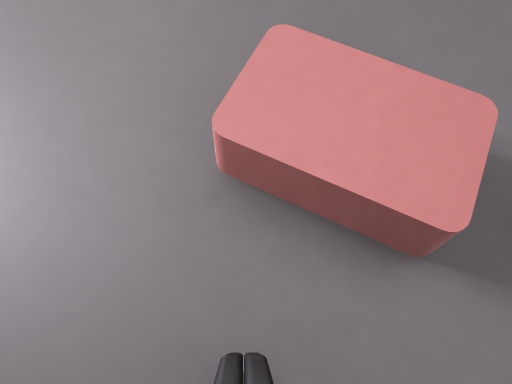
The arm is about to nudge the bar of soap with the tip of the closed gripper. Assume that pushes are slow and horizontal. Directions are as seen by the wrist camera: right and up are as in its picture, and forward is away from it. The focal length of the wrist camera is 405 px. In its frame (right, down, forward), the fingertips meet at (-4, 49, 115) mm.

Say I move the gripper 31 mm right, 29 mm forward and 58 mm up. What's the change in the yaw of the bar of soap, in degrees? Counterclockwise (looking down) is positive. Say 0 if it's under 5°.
0

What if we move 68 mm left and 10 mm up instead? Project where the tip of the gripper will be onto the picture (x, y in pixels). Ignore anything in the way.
(3, 328)

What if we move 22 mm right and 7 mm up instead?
(322, 339)
